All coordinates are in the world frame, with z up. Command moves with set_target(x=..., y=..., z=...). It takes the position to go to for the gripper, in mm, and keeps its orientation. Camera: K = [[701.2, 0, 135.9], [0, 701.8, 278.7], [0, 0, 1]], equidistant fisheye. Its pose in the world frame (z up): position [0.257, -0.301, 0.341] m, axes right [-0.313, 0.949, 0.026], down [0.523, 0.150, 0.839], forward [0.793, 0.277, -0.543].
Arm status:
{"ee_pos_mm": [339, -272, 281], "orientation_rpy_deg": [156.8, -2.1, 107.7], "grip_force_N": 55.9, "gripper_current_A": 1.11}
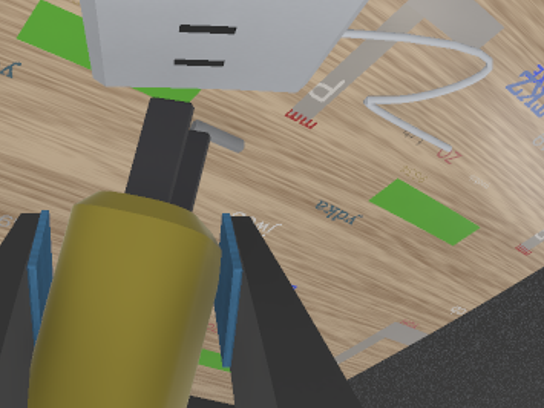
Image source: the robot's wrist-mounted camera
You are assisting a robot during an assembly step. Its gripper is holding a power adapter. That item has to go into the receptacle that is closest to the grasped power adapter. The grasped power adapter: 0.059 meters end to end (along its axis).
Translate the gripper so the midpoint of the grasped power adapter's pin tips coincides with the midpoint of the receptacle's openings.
set_target(x=326, y=-274, z=280)
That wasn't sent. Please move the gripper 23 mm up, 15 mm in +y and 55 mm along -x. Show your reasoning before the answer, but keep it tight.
Now at [339, -272, 281]
Move by [-55, 15, 23]
x: 339 - 55 = 284
y: -272 + 15 = -257
z: 281 + 23 = 304
=> set_target(x=284, y=-257, z=304)
